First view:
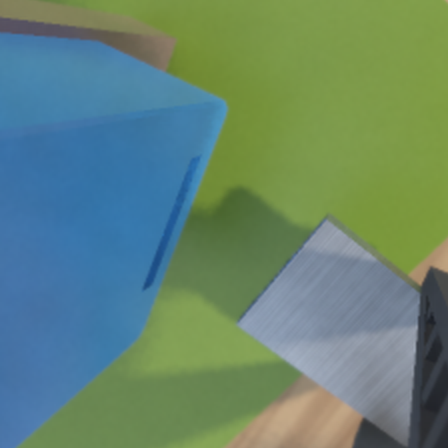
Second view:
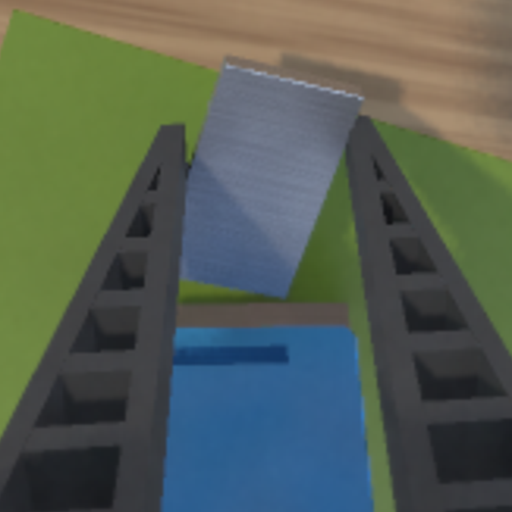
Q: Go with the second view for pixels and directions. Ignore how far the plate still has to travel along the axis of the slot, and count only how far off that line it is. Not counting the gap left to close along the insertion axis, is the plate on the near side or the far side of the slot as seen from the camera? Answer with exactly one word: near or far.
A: far
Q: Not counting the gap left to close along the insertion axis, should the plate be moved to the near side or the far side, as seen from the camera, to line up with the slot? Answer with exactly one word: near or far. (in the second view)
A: near
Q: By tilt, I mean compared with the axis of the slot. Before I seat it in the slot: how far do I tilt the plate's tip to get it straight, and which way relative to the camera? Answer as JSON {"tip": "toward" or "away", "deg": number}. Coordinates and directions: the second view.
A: {"tip": "away", "deg": 4.0}
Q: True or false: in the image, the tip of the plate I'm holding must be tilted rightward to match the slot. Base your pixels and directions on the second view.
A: True
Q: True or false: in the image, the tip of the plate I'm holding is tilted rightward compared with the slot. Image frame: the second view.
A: False
